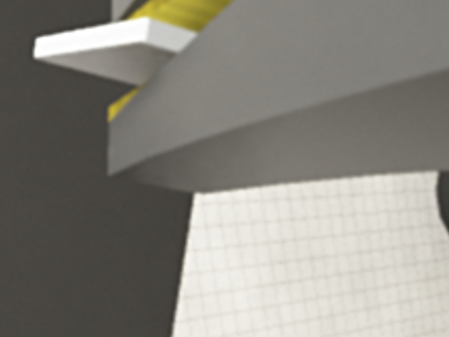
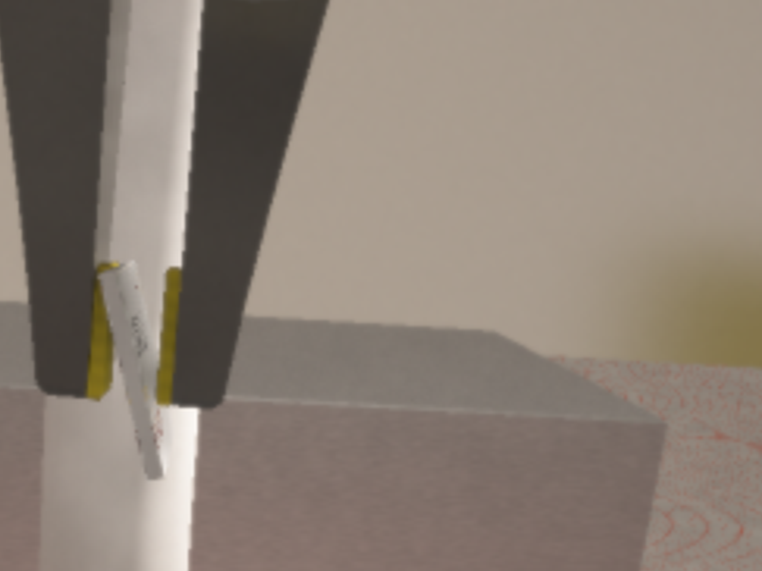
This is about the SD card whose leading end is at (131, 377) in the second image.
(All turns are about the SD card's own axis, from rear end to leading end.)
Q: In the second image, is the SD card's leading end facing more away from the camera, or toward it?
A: toward
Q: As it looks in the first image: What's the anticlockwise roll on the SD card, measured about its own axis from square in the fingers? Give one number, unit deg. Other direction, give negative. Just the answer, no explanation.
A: -17
